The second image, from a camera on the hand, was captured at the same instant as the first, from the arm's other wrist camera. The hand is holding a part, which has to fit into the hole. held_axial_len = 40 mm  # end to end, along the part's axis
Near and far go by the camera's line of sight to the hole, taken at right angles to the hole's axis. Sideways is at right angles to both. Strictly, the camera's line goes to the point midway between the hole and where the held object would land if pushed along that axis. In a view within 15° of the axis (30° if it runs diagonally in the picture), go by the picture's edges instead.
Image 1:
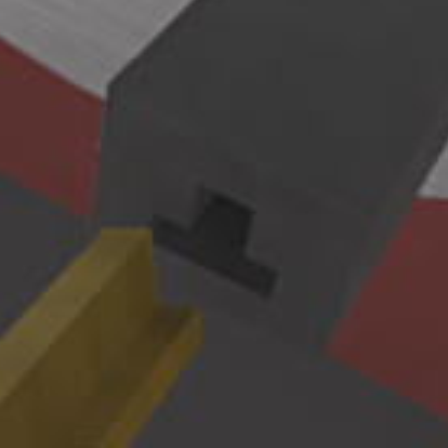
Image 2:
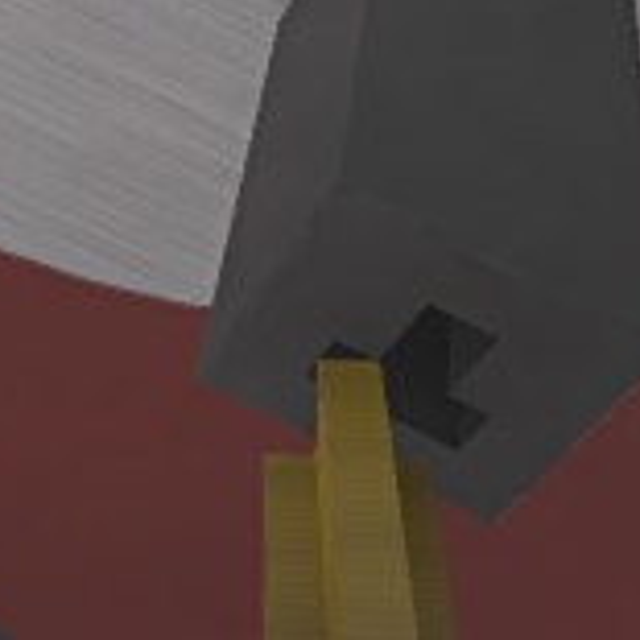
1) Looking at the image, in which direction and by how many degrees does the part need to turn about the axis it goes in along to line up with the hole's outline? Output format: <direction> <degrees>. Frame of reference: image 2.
clockwise 24

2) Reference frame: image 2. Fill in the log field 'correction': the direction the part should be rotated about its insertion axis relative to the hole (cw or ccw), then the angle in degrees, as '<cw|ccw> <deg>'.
cw 24

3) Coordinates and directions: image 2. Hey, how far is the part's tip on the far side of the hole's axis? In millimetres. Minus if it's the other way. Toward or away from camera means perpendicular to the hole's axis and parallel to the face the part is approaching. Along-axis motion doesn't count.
+0.9

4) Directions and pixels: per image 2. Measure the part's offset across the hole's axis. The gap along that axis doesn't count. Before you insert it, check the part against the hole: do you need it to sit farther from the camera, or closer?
Closer

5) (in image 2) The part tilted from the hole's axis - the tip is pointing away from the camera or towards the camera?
away

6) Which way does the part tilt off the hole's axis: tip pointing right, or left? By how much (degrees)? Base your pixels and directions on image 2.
10° left

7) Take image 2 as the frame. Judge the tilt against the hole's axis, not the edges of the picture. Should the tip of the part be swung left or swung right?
It should be swung right.

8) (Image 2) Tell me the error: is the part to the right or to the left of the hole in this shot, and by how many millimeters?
To the left, 3.4 millimeters

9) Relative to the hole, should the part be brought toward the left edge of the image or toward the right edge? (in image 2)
It should be brought toward the right edge.

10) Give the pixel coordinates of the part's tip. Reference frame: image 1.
x=136, y=282

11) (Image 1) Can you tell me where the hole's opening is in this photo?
x=217, y=234

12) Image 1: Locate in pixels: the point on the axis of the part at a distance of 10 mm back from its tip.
x=13, y=428

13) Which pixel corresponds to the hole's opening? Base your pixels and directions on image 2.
x=421, y=368

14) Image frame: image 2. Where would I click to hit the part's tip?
x=346, y=429

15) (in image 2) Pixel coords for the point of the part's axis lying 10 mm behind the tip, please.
x=364, y=614

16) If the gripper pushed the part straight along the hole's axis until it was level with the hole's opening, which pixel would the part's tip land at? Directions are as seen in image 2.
x=353, y=367

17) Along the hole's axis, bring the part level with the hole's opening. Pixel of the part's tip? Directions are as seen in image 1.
x=175, y=233
